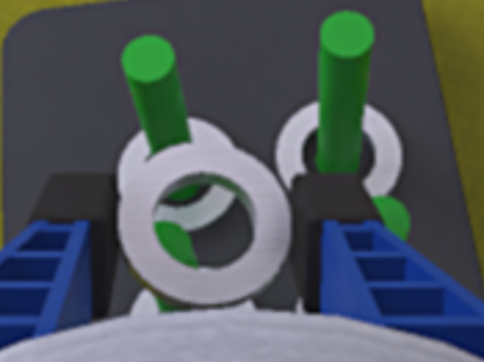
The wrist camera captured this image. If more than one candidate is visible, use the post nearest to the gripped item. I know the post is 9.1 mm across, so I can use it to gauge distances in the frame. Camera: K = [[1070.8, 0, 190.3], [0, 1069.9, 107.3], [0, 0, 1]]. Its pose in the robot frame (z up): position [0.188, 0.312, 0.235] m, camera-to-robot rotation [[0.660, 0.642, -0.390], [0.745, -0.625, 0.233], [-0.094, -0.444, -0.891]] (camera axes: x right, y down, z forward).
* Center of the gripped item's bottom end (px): (202, 230)
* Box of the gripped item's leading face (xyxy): [118, 154, 286, 312]
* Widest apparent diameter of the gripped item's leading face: 169 px
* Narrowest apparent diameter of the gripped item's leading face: 156 px
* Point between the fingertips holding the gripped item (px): (204, 218)
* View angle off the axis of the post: 20 deg
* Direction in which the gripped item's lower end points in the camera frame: [-0.08, 0.47, 0.88]
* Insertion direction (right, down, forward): [0.09, 0.44, 0.89]
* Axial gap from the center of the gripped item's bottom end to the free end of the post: 3.6 mm
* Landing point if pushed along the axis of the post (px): (204, 238)

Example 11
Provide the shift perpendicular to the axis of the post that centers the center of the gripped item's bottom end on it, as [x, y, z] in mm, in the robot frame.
[-3.6, -5.9, 0.0]

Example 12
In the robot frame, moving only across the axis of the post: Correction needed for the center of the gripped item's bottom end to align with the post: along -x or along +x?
-x

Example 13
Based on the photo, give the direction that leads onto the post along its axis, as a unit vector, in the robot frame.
[0.00, 0.00, -1.00]

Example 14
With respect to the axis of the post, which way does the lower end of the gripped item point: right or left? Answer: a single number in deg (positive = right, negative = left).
-10

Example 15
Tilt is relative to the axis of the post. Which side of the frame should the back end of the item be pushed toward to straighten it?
Left
